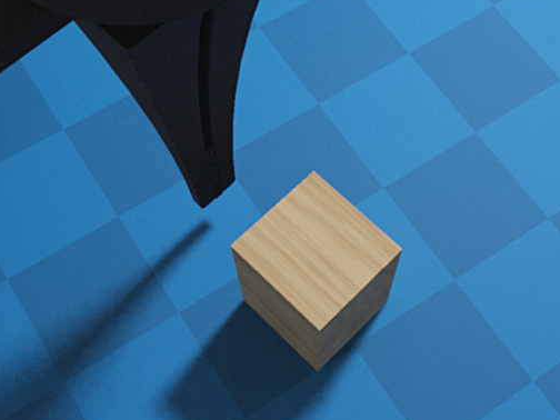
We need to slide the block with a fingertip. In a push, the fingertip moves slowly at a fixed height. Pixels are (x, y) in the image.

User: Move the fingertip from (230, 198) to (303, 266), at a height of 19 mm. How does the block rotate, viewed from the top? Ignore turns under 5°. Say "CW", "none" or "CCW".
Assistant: none
